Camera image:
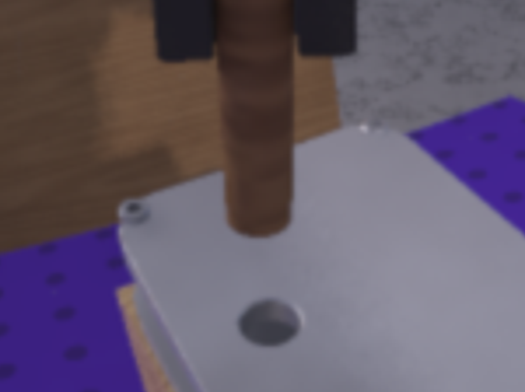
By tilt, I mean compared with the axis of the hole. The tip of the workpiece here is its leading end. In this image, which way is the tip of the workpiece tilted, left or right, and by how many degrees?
Left, 2 degrees
